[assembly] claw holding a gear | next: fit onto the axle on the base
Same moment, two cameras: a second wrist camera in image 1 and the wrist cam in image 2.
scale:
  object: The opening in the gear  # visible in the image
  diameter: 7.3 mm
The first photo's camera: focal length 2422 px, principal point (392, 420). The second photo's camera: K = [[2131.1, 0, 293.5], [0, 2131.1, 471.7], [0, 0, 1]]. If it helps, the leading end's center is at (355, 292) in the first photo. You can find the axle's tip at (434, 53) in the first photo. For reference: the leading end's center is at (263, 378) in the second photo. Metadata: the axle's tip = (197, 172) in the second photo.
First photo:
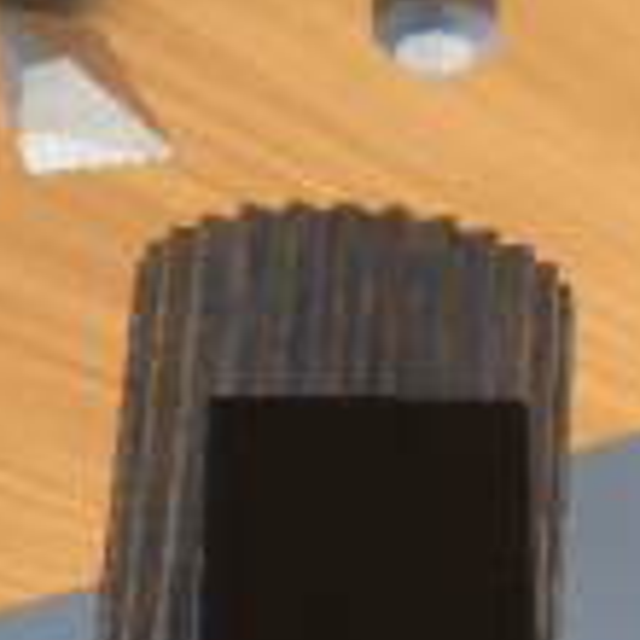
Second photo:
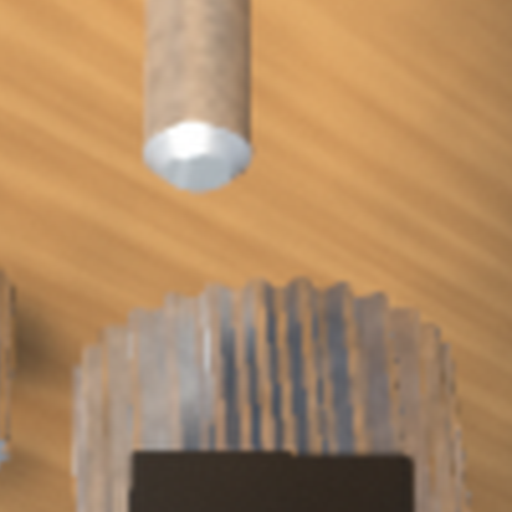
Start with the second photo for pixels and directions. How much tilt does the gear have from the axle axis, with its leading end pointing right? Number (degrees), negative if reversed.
-3

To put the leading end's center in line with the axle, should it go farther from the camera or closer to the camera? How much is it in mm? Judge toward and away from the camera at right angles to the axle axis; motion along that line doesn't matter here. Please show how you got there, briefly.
The second photo: leading end at (263, 378), axle at (197, 172)
The first photo: leading end at (355, 292), axle at (434, 53)
Let g be the gap along the axis, d the offset away from the second photo's camera, and s the offset to the right in the second photo
s ≈ 3.6 mm
In the second photo it looks 11.4 mm out along the axis: 0.84 g + 0.54 d - 0.01 s = 11.4
In the first photo it looks 11.5 mm out along the axis: 0.86 g - 0.51 d - 0.02 s = 11.5
Solving: g = 13.5 mm, d = 0.1 mm
Answer: closer, 0.1 mm
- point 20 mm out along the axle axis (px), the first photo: (428, 419)
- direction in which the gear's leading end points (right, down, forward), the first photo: [0.07, -0.94, 0.33]
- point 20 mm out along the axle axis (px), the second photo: (198, 484)
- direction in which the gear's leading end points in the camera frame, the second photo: [-0.07, -0.89, 0.45]
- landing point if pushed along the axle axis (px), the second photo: (260, 173)
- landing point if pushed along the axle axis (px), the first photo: (362, 50)

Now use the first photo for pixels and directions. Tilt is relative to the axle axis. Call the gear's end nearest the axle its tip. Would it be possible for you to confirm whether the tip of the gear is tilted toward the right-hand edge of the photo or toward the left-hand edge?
It is tilted toward the right-hand edge.

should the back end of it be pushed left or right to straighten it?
right
